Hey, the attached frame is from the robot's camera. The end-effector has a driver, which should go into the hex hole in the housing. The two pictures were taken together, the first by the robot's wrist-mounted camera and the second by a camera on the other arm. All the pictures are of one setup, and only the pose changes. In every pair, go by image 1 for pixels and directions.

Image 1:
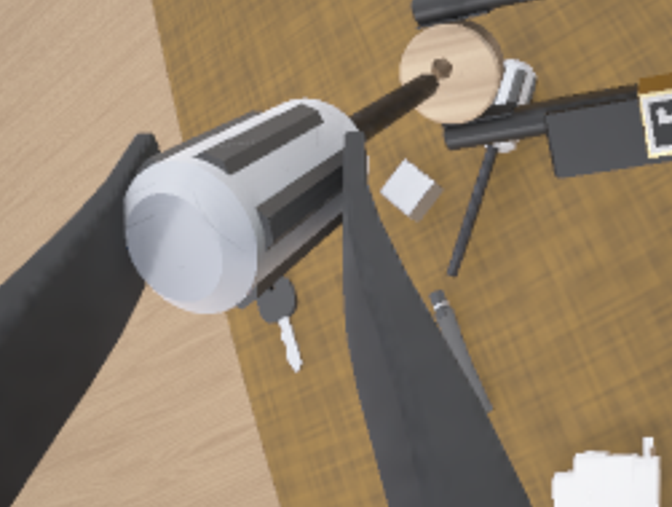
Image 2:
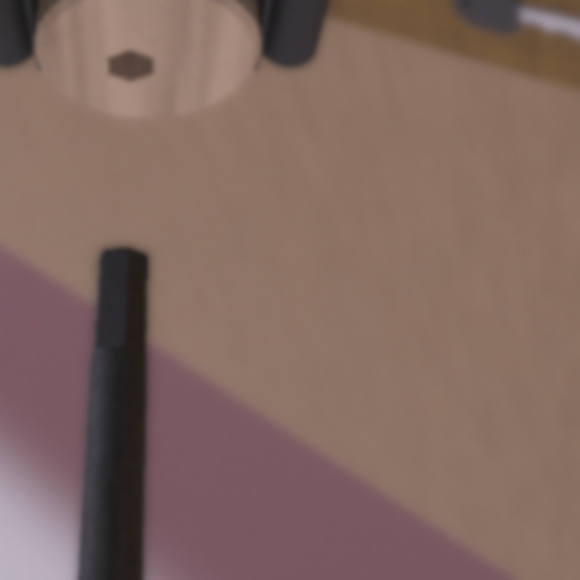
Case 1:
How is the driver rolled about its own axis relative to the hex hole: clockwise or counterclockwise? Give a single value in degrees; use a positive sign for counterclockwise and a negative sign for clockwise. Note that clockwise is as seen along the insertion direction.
-11

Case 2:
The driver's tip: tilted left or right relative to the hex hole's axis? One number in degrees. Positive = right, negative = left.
6

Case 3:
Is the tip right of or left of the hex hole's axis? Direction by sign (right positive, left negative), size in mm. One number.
1

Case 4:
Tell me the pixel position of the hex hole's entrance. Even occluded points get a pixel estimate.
[441, 68]

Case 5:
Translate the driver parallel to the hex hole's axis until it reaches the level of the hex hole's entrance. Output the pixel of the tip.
[445, 66]

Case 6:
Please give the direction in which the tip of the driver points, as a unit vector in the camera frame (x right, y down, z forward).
[0.38, -0.30, 0.87]

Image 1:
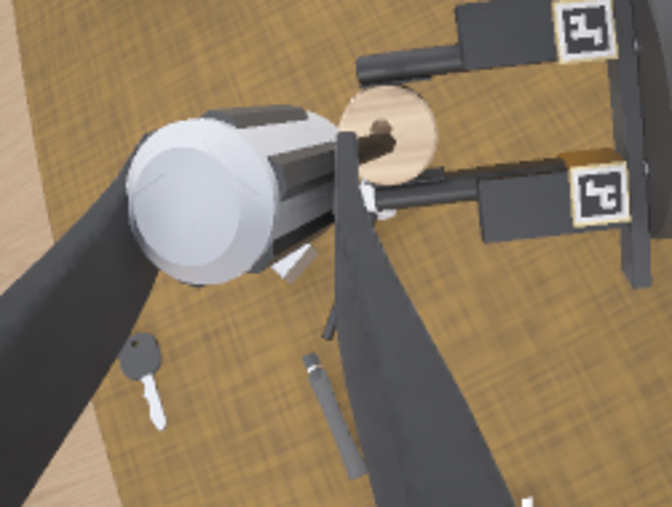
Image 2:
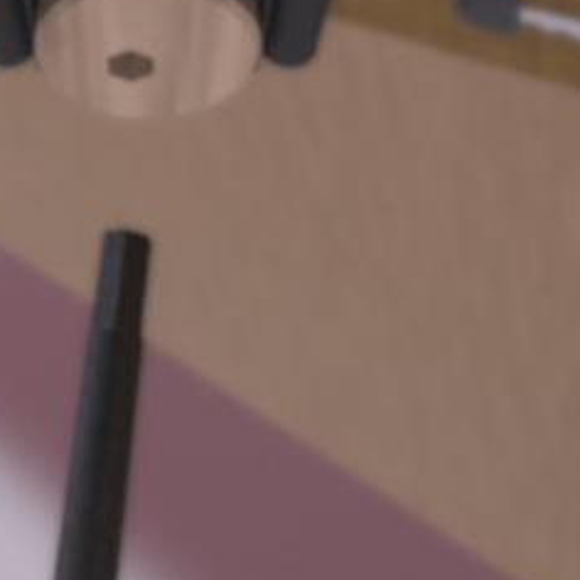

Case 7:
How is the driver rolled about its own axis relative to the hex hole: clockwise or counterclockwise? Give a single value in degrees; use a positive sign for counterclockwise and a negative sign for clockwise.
3

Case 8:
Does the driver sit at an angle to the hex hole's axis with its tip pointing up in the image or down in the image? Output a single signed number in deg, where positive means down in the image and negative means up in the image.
5

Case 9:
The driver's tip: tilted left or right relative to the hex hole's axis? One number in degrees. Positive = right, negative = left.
12

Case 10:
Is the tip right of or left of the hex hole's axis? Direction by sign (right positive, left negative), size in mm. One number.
1

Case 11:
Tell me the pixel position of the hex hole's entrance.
[381, 129]

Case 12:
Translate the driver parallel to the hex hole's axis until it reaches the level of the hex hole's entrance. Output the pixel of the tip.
[386, 129]

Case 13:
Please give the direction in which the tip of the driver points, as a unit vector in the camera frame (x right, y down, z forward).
[0.27, -0.12, 0.96]
